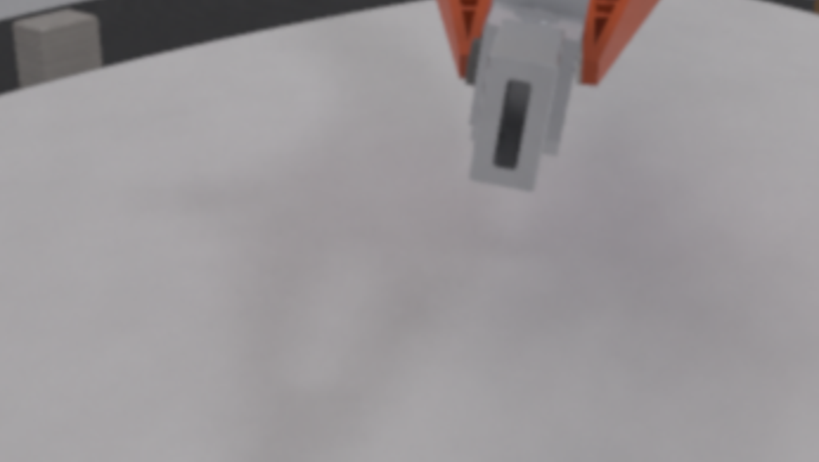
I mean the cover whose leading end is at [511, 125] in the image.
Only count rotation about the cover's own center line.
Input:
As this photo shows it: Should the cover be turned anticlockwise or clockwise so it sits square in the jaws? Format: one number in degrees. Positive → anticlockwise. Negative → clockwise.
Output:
7.8

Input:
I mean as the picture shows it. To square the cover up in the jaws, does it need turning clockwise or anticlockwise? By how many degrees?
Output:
Anticlockwise, 7.8 deg

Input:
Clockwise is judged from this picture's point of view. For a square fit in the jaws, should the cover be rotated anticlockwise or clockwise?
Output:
Anticlockwise

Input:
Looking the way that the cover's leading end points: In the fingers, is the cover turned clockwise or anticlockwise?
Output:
Anticlockwise

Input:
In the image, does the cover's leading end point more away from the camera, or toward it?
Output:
Toward
